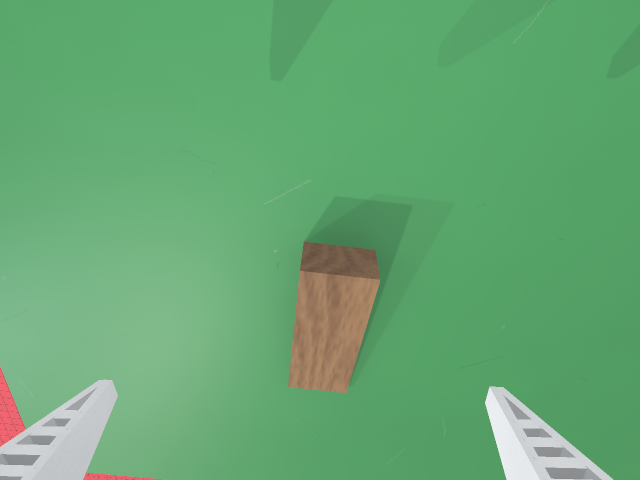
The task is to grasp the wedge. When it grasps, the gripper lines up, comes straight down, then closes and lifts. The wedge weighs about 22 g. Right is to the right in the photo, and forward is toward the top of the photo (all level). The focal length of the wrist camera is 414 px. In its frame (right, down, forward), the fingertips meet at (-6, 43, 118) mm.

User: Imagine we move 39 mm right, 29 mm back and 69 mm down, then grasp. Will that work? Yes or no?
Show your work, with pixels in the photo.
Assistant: Open fingertips: (280, 312) and (511, 315)
Their height above the table: 5 mm
Way in: clear.
The fingers overlap it by 11 mm from their tips.
Width at the pads: 30 mm
Once gripped, the pads press on it head-on.
Weight: about 22 g
Center of mass: (330, 315), 0 mm horizontally from the middle of where it's gripped
The pads can hold that.
Answer: Yes
